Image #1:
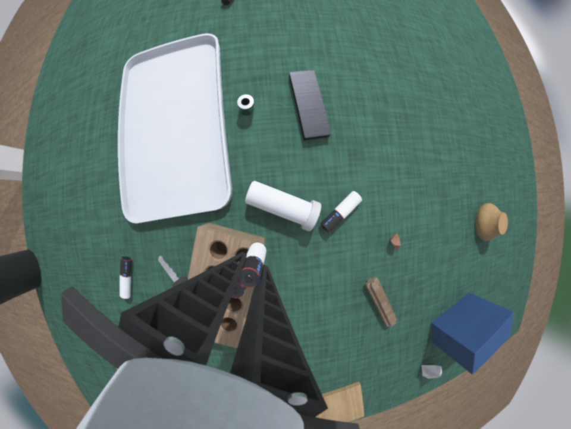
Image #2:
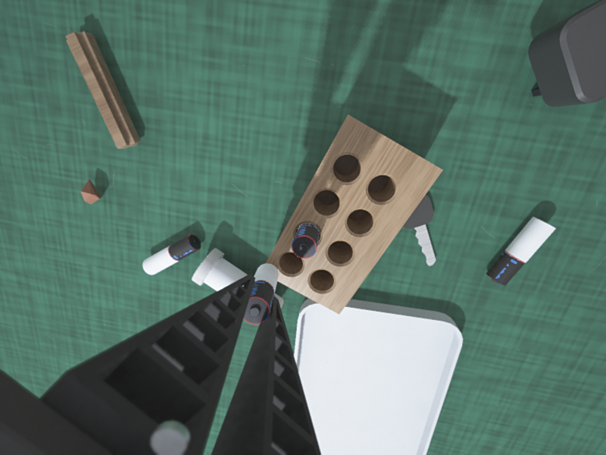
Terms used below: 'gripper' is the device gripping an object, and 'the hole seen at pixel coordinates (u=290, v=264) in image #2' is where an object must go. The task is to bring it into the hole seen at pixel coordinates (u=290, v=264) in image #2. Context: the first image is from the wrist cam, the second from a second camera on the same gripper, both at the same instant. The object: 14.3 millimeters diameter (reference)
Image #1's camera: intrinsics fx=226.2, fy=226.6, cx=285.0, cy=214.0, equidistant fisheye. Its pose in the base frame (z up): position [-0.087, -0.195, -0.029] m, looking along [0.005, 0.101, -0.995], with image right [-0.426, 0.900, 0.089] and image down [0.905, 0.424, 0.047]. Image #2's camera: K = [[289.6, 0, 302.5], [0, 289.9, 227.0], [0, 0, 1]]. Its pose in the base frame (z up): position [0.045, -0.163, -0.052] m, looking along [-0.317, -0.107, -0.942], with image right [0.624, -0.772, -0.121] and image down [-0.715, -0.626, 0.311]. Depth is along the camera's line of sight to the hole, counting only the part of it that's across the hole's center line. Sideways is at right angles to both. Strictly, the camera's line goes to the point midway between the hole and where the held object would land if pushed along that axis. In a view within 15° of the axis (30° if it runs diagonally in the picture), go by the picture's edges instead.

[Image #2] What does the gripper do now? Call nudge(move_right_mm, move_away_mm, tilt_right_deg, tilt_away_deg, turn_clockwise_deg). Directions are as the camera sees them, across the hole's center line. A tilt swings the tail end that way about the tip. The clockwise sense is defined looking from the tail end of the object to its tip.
nudge(11.1, -9.5, -4, 9, 0)
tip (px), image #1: (257, 250)
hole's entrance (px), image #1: (243, 257)
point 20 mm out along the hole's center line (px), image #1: (241, 263)
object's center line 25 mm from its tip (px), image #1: (253, 262)
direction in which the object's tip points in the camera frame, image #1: [0.00, -0.19, 0.98]
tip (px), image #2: (267, 273)
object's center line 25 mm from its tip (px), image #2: (262, 289)
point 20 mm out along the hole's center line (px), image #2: (285, 278)
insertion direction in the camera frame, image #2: [0.12, -0.31, 0.94]
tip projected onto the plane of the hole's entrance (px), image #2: (269, 269)
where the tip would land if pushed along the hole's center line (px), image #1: (258, 249)
